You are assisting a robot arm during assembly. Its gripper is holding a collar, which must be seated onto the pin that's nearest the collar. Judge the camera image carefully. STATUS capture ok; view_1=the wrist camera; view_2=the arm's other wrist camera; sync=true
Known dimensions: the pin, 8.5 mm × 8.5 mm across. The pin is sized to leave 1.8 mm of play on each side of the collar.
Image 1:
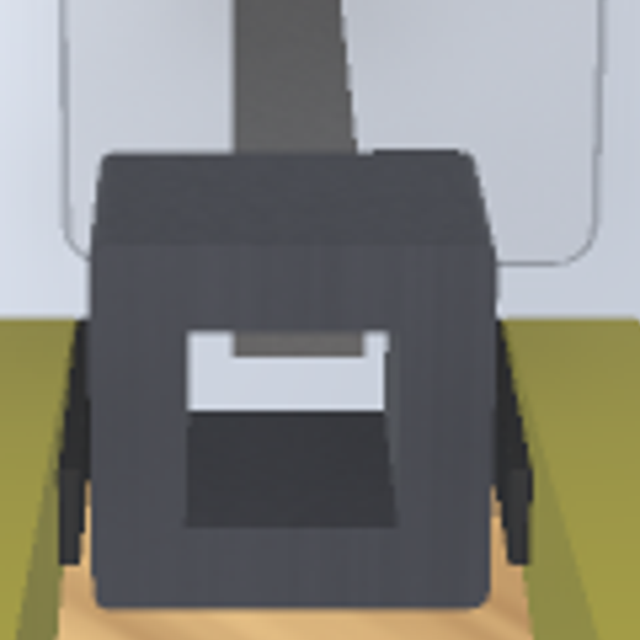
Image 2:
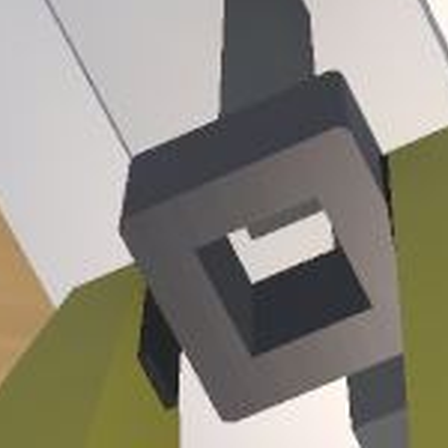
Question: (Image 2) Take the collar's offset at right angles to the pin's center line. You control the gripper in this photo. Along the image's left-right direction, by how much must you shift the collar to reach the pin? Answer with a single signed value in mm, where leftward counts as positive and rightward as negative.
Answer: +0.9 mm
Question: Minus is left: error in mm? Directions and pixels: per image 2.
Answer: 0.9 mm
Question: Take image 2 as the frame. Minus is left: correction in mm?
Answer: -0.9 mm
